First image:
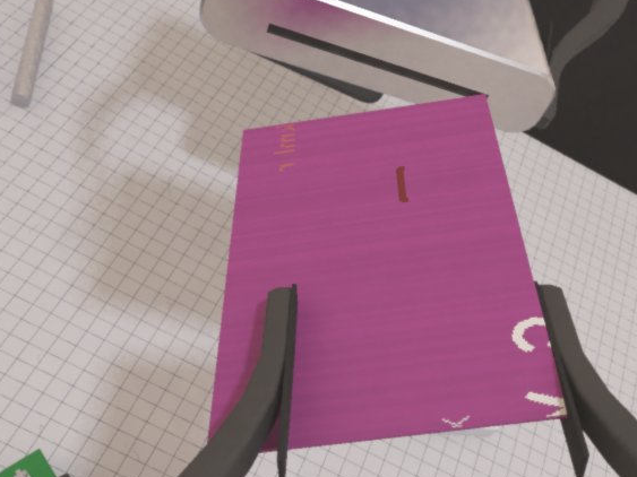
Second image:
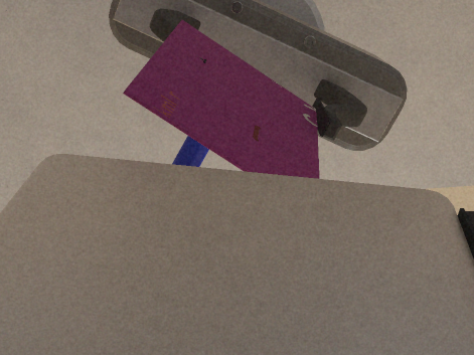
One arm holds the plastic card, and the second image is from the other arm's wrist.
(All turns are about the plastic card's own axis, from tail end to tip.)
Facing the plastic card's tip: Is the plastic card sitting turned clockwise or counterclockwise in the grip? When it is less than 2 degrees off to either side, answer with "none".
clockwise

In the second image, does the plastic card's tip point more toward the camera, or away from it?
toward

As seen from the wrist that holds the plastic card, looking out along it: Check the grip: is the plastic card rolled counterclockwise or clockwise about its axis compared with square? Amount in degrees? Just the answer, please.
8 degrees counterclockwise
